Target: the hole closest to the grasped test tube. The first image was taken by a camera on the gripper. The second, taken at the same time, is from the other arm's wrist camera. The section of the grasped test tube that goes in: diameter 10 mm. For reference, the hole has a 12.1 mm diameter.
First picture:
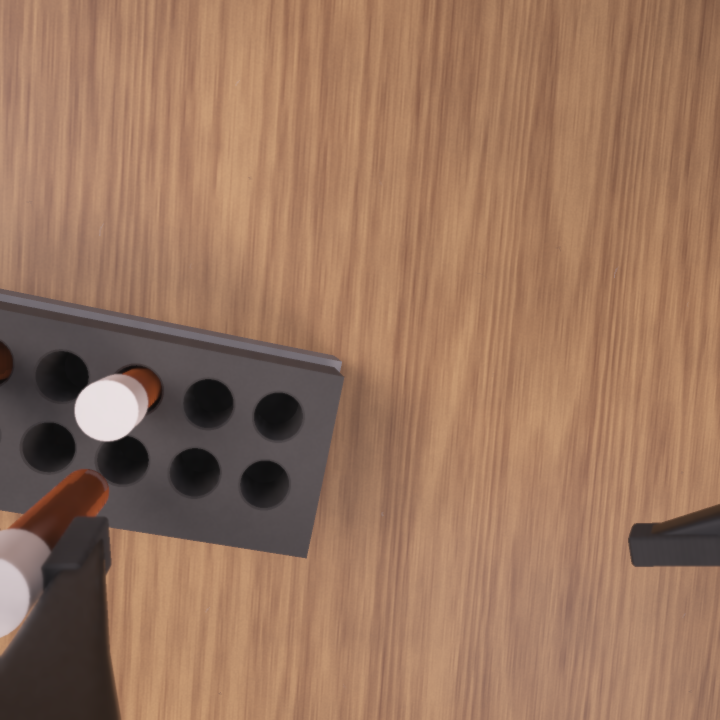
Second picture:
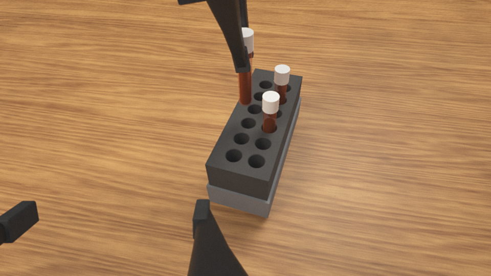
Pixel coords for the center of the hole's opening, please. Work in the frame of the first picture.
(122, 460)
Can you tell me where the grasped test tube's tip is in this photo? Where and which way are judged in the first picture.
(86, 490)
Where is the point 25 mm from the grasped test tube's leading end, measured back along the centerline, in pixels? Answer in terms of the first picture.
(52, 525)
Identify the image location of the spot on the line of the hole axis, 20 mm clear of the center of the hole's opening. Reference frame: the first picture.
(104, 481)
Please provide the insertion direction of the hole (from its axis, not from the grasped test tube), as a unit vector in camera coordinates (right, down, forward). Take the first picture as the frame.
[-0.13, -0.08, 0.99]
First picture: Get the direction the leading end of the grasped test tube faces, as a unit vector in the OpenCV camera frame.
[-0.14, -0.08, 0.99]
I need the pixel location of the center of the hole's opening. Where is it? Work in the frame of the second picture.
(248, 122)
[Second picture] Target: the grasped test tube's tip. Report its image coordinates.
(245, 102)
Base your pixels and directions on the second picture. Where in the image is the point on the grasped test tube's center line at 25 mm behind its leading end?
(244, 75)
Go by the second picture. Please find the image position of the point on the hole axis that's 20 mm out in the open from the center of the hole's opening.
(248, 104)
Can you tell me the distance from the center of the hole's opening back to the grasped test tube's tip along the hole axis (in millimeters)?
18.2
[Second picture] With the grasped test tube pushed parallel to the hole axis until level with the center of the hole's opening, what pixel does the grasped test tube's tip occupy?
(246, 119)
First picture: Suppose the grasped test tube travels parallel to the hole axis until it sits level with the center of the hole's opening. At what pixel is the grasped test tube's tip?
(105, 470)
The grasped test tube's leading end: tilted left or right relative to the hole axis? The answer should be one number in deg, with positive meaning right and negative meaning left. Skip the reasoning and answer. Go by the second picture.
0
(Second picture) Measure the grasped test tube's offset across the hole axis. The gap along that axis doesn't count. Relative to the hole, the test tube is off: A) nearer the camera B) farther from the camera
B
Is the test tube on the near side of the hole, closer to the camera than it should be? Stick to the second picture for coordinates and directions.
No
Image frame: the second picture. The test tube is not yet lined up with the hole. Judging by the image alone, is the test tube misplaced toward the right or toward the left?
Toward the left
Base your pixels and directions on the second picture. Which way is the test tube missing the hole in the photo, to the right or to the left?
It's missing it to the left.
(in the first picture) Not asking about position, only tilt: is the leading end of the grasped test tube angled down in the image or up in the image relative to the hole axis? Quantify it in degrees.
0°
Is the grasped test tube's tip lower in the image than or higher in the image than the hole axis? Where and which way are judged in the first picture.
Lower
